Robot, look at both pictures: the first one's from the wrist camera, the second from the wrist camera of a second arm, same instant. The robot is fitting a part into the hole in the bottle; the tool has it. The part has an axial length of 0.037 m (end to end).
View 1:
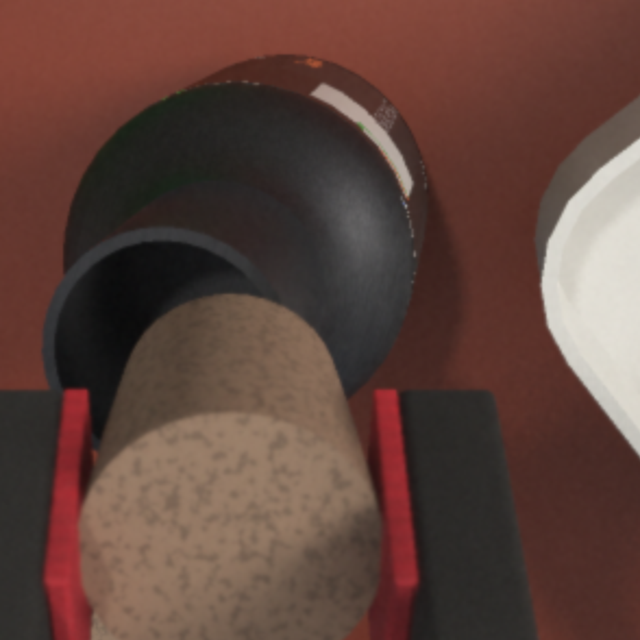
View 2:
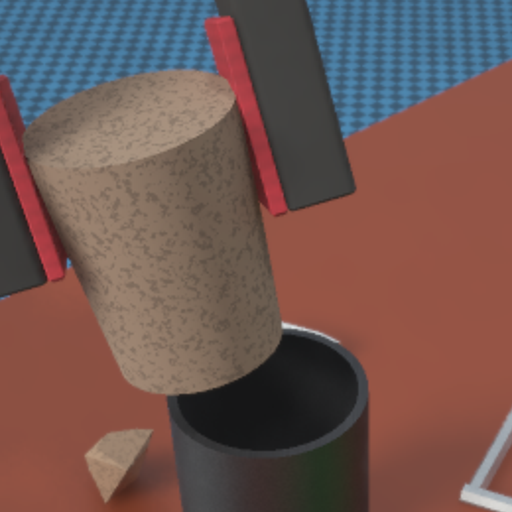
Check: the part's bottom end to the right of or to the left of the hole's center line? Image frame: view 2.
left
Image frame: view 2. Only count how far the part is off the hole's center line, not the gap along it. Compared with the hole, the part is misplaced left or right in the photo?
Left
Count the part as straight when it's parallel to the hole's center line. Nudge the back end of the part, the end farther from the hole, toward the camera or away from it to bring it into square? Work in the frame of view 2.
Toward the camera
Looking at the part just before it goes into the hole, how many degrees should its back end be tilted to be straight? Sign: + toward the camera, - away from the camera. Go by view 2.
+6.3°
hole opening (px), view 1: (167, 356)
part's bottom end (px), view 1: (230, 396)
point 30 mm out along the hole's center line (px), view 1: (111, 429)
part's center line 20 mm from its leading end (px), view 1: (230, 474)
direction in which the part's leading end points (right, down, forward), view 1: [0.00, -0.47, 0.88]
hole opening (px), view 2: (268, 389)
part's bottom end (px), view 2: (201, 344)
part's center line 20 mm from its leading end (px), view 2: (163, 226)
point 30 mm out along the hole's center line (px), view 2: (256, 223)
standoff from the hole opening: 0.93 cm
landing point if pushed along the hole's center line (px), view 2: (206, 392)
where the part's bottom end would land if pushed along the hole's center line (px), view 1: (242, 375)
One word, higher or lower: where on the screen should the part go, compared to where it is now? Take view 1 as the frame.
higher
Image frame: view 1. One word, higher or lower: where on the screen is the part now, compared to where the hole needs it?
lower
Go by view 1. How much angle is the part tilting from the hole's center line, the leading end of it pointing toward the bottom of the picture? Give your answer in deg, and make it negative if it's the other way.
-7.6
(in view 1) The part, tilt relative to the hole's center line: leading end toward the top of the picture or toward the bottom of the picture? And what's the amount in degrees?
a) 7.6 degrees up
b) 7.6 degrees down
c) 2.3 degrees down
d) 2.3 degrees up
a
